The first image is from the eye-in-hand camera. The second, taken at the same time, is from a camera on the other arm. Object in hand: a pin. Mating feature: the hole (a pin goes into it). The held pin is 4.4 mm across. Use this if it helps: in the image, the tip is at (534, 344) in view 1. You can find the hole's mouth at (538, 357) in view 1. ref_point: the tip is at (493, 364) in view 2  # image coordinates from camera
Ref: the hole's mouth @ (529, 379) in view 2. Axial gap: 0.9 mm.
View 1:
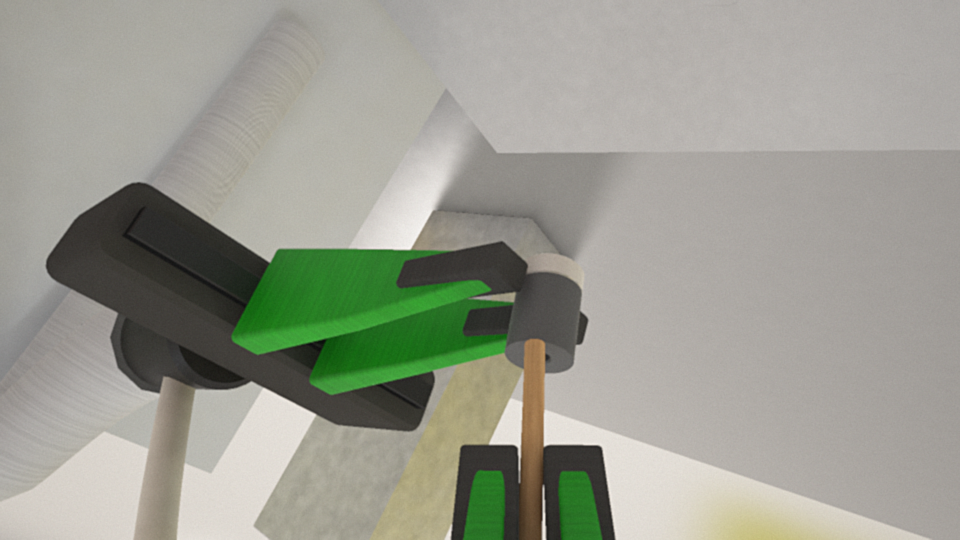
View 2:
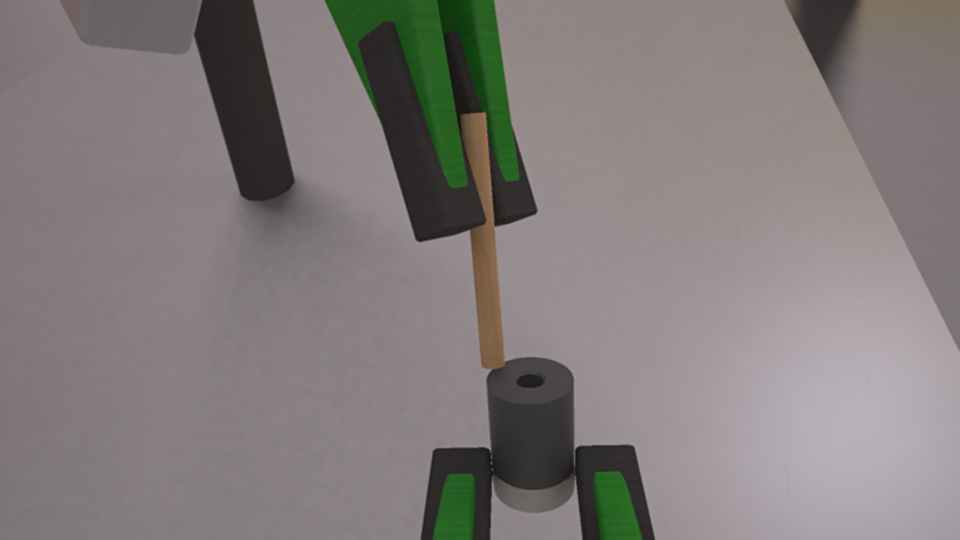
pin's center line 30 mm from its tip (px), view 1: (531, 479)
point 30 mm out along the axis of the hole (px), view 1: (518, 491)
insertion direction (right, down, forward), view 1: [0.19, -0.81, 0.55]
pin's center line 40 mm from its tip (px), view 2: (475, 146)
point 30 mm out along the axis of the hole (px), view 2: (523, 220)
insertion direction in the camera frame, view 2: [0.06, 0.93, 0.37]
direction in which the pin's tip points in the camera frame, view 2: [0.08, 0.97, 0.21]
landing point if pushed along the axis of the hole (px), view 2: (493, 368)
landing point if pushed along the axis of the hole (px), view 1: (535, 341)

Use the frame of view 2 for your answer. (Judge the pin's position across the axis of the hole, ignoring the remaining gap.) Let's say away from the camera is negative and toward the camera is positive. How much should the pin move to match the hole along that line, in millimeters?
+4.1 mm

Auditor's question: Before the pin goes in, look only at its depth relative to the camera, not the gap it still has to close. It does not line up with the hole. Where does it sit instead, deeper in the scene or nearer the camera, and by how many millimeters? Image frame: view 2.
Deeper in the scene, 4.1 mm

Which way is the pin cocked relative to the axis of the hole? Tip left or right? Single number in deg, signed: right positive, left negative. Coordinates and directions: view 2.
1

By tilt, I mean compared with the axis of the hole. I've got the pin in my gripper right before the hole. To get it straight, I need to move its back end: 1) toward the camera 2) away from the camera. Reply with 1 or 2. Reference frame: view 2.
1

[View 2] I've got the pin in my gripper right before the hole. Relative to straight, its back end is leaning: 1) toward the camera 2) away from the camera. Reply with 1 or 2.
2

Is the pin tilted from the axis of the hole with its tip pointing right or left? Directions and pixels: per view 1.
left

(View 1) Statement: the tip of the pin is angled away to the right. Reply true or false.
false
